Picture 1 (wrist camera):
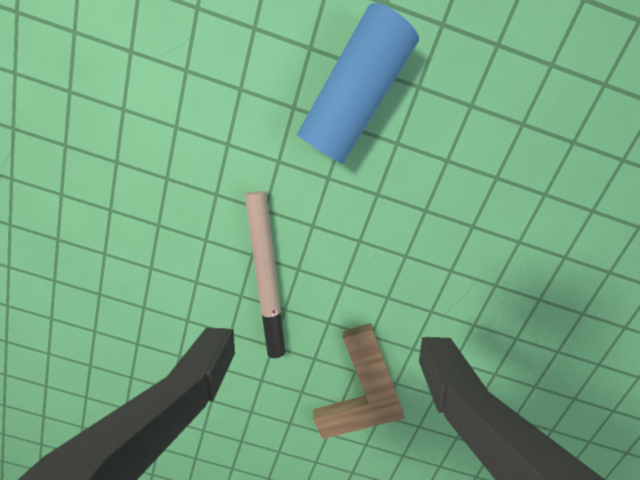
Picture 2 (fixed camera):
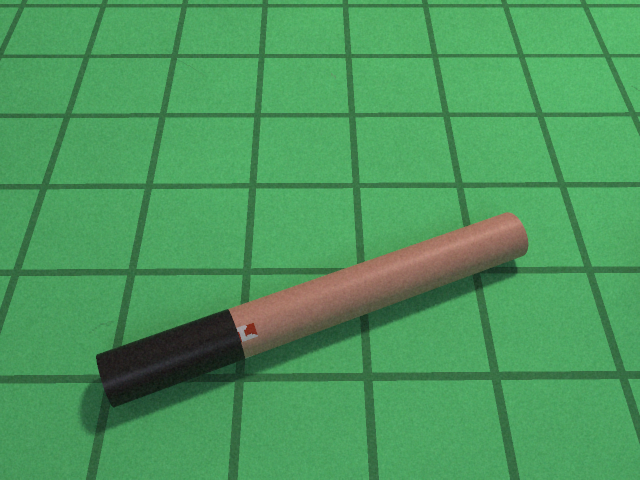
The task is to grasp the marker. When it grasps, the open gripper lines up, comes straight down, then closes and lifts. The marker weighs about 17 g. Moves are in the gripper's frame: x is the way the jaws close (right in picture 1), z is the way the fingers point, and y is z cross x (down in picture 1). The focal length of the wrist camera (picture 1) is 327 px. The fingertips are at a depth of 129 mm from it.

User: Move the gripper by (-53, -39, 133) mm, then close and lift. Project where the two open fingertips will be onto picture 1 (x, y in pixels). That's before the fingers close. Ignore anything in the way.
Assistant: (213, 189) and (309, 192)

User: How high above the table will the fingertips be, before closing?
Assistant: 6 mm

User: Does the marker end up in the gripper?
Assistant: Yes.

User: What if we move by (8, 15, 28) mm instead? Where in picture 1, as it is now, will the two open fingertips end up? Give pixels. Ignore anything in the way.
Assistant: (269, 333) and (418, 339)

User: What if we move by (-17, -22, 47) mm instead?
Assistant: (225, 248) and (368, 253)

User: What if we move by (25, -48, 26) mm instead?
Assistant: (303, 210) and (476, 215)

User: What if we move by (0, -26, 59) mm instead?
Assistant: (263, 236) and (397, 241)
